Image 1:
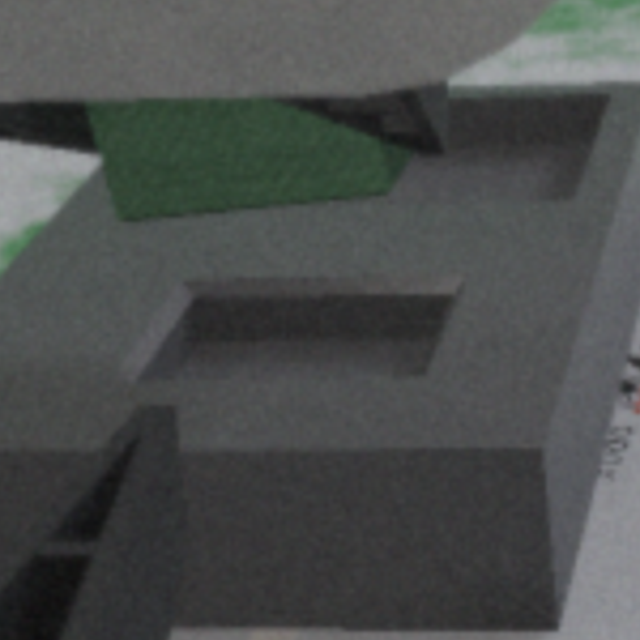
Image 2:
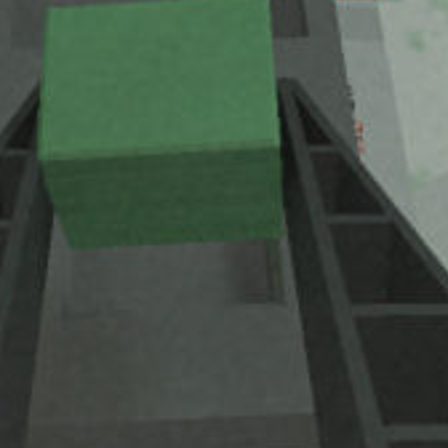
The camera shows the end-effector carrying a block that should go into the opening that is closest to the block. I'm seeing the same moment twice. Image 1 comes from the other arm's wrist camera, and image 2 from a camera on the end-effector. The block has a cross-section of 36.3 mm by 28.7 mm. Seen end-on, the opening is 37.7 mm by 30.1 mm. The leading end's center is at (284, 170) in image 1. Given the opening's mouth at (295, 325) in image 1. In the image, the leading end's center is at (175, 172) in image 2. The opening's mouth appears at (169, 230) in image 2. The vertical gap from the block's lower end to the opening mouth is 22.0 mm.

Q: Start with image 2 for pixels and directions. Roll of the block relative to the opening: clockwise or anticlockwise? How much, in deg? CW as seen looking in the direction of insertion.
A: 2 deg clockwise
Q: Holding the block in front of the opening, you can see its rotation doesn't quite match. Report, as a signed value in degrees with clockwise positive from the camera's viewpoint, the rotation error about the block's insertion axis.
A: +2 degrees
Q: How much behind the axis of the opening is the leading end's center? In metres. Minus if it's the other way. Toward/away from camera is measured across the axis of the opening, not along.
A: 0.0001
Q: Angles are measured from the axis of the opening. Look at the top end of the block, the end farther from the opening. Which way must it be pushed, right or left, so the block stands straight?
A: Right
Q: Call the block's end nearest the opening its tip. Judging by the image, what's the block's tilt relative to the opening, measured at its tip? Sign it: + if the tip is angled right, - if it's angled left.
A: 5°
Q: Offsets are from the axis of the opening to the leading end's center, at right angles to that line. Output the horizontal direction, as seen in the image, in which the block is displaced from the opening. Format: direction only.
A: right
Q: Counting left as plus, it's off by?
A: -1.2 mm
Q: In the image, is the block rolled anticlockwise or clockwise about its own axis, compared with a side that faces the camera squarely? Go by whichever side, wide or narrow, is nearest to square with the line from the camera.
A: clockwise
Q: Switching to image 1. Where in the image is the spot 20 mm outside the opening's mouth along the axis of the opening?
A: (277, 185)
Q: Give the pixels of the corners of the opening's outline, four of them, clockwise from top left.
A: (191, 284), (452, 280), (411, 371), (128, 374)
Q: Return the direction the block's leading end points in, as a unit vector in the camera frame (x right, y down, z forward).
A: [0.17, 0.89, 0.43]
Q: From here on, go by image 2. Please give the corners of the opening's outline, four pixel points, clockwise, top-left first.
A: (71, 167), (260, 159), (274, 298), (71, 307)
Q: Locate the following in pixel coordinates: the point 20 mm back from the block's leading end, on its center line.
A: (164, 112)
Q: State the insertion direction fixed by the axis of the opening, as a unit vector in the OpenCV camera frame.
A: [0.00, 0.56, 0.83]
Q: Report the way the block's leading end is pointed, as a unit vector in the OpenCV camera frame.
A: [0.09, 0.55, 0.83]
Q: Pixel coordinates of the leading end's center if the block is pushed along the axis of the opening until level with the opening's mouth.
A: (176, 230)
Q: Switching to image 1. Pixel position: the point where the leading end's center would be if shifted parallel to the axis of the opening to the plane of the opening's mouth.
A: (304, 325)
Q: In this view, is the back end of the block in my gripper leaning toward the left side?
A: Yes
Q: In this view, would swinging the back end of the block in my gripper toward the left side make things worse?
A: Yes
